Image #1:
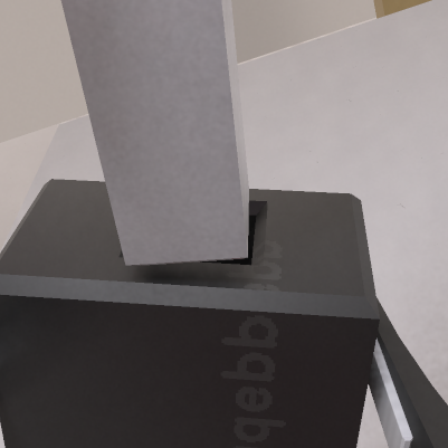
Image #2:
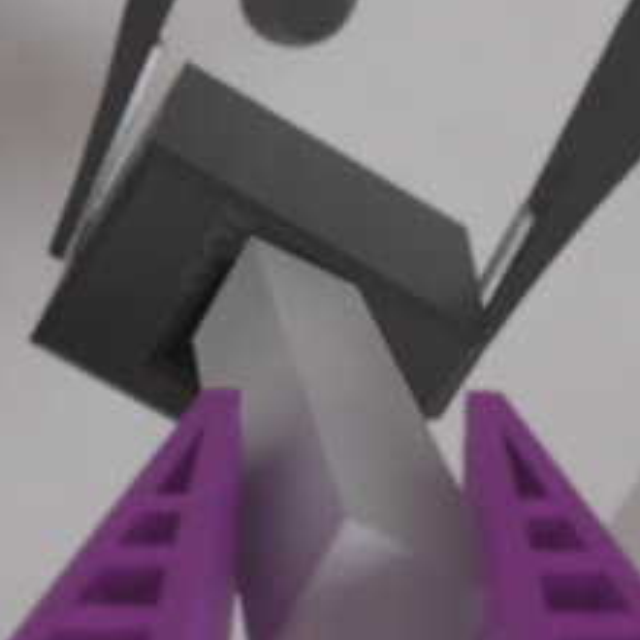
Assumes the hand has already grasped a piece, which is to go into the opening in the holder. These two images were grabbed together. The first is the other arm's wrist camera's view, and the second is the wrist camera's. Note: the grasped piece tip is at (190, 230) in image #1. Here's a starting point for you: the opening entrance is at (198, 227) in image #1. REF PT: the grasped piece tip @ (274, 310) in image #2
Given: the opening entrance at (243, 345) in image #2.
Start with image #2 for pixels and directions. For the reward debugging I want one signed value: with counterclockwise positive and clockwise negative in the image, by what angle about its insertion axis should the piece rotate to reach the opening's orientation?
-2°
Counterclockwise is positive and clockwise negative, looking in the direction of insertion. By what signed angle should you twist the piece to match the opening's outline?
-2°
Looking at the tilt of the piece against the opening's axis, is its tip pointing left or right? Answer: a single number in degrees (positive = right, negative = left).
-10
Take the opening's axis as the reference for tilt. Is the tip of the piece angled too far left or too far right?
Too far left
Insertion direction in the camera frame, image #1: [0.00, 0.81, 0.59]
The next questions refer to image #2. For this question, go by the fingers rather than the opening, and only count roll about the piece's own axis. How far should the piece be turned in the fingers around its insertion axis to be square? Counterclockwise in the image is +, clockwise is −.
29°
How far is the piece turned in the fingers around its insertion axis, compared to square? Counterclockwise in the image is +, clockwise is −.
-29°
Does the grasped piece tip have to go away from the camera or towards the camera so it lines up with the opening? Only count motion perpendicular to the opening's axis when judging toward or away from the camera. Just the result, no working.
Away
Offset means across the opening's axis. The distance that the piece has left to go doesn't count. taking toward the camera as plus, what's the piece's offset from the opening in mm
+8 mm
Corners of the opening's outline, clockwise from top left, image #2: (221, 267), (327, 328), (264, 421), (159, 362)
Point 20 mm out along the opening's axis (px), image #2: (231, 415)
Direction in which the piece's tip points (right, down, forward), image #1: [0.14, 0.72, 0.68]
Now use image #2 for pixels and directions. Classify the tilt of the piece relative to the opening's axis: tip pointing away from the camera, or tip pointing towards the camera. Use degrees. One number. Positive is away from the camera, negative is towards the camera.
5
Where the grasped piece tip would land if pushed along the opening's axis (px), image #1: (190, 255)
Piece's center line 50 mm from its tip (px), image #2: (334, 487)
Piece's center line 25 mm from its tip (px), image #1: (162, 56)
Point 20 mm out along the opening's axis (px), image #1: (199, 96)
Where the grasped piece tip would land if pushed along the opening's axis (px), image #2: (275, 298)
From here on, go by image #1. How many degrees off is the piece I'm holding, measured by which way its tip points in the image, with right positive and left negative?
8°
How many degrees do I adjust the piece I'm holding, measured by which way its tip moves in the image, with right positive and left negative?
-8°
